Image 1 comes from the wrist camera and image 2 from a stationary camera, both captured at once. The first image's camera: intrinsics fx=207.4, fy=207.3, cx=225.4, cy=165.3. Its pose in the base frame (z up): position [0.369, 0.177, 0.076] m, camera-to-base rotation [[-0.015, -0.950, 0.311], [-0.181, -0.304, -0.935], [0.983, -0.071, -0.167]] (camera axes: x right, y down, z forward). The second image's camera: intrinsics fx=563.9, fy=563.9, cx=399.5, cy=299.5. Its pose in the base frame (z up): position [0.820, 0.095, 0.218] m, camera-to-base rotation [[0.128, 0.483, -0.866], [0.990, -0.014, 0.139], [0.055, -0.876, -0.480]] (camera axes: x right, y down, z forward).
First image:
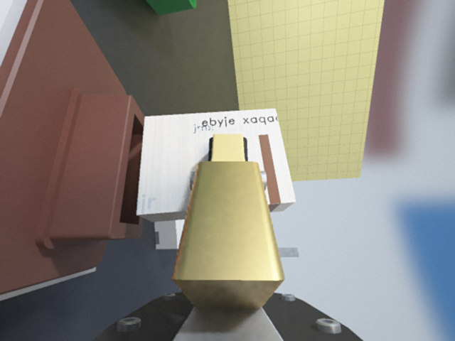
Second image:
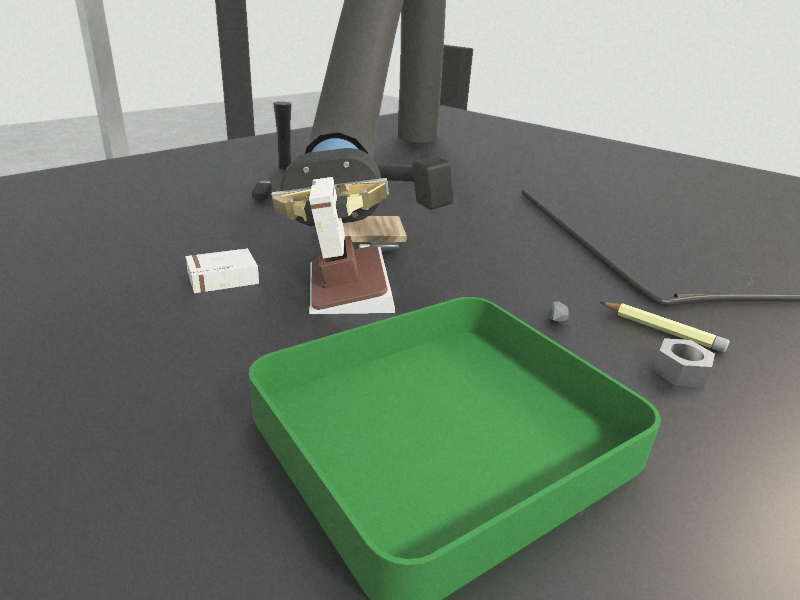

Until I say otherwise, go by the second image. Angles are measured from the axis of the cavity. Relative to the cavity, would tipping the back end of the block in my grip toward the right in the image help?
No
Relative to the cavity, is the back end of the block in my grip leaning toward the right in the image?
Yes
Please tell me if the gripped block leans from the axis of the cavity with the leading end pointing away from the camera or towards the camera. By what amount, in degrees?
4° away
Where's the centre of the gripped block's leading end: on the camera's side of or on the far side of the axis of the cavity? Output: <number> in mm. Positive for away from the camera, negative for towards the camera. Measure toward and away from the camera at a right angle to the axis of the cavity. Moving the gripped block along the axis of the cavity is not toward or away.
-0.5
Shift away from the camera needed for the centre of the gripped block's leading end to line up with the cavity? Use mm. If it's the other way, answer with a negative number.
0.5
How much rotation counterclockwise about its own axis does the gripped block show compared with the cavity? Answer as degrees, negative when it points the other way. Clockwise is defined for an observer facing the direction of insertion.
-5
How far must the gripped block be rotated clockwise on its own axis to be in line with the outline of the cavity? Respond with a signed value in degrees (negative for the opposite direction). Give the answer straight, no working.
-5
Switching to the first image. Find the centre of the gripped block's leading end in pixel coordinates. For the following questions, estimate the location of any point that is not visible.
(148, 169)
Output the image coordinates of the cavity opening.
(136, 170)
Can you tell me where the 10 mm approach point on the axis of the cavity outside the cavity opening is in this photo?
(163, 170)
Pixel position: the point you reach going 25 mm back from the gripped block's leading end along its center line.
(213, 164)
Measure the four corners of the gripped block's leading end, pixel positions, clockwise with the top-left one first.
(144, 116), (156, 138), (152, 222), (136, 214)
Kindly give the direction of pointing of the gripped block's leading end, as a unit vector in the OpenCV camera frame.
[-1.00, 0.07, -0.04]
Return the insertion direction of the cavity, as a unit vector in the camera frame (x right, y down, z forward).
[-1.00, 0.00, -0.06]
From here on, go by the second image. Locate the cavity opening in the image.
(335, 250)
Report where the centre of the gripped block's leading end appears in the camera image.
(334, 245)
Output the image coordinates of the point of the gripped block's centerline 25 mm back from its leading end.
(328, 218)
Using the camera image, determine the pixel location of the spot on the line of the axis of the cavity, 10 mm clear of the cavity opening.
(332, 239)
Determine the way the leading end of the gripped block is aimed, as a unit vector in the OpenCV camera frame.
[0.13, 0.82, 0.55]
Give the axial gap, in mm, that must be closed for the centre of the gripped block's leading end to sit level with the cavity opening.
4.3 mm
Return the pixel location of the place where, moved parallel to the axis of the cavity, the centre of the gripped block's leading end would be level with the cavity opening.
(335, 250)
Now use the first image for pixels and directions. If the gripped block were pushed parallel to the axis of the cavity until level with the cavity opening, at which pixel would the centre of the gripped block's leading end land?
(136, 169)
